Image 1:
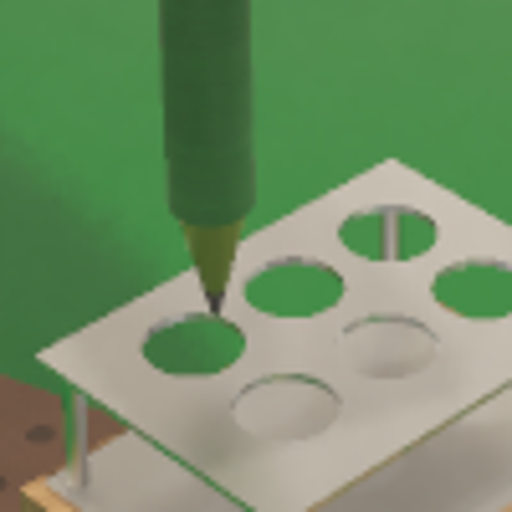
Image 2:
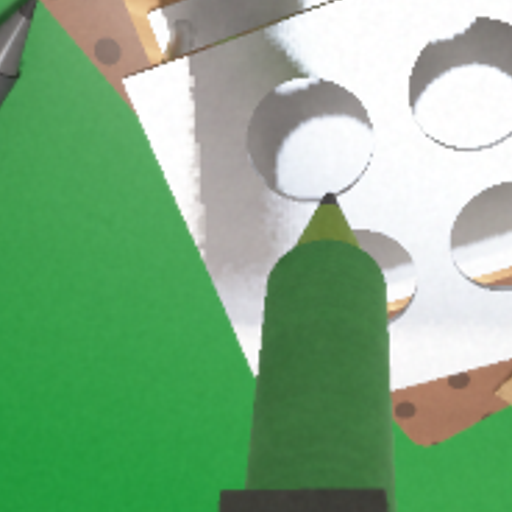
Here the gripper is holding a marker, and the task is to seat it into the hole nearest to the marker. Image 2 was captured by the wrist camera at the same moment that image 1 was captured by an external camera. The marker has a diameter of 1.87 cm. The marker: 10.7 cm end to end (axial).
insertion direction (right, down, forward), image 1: [0.00, 0.87, 0.49]
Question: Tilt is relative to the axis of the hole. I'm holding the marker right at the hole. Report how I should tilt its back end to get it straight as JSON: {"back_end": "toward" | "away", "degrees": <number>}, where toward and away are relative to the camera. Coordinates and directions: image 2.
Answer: {"back_end": "toward", "degrees": 2}
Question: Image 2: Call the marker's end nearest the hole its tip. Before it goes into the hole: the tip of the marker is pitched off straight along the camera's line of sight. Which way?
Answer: Toward the lens
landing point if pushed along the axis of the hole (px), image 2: (329, 169)
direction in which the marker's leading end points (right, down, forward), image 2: [0.05, -0.69, 0.72]
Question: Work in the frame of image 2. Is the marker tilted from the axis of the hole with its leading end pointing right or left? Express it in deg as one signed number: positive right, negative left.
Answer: 1
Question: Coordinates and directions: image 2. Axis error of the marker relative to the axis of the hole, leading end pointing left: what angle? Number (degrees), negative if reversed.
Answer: -1
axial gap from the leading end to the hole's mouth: 10.9 mm
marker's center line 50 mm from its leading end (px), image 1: (208, 125)
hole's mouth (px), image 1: (193, 344)
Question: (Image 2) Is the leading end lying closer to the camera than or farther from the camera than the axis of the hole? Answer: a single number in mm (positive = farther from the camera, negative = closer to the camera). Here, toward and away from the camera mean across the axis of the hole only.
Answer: 5.1
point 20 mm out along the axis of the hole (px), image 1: (190, 270)
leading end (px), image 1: (215, 313)
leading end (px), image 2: (329, 196)
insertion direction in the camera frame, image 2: [0.03, -0.67, 0.75]
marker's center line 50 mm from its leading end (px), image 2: (323, 369)
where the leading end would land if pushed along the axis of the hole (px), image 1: (216, 353)
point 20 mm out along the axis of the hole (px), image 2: (309, 192)
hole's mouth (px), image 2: (310, 142)
